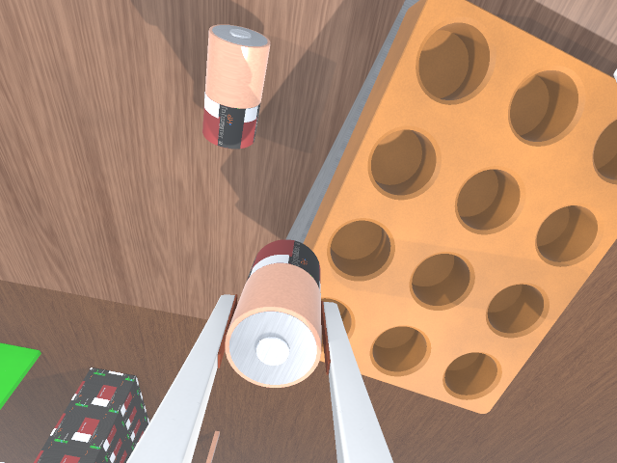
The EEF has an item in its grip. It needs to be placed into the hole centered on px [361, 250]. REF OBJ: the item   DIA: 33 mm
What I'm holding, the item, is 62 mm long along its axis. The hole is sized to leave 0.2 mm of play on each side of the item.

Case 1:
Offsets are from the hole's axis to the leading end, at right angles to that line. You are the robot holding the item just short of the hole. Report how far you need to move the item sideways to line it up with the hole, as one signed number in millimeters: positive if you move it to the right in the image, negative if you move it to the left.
+39.4 mm

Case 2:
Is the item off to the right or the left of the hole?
It's off to the left.

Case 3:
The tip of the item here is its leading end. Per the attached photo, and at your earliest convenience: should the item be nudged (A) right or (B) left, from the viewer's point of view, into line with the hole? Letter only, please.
A

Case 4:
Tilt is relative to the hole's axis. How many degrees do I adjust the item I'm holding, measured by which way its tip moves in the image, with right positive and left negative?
-3°

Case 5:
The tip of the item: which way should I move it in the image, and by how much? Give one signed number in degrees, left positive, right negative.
3°
